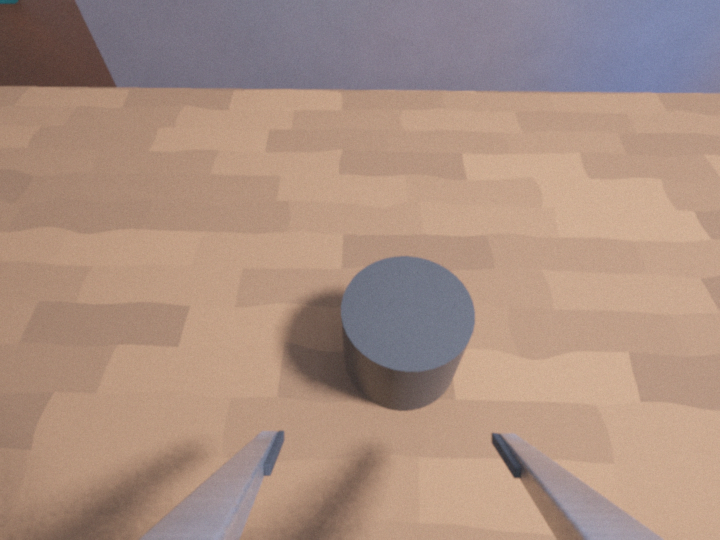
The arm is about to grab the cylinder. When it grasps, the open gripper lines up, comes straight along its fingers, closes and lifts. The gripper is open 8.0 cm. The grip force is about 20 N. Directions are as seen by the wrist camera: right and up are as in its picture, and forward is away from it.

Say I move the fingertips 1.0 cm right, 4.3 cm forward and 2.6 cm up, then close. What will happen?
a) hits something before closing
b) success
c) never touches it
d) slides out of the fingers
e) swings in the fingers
d

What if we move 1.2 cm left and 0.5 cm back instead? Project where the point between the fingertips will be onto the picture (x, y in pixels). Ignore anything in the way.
(357, 441)

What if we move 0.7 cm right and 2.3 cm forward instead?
(399, 416)

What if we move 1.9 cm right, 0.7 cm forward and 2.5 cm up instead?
(432, 367)

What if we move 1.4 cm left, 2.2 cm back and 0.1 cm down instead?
(350, 465)

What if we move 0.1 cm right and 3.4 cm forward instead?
(385, 408)

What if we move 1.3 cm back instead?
(390, 450)

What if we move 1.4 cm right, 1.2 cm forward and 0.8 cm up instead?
(419, 406)

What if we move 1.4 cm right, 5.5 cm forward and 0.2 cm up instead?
(409, 392)
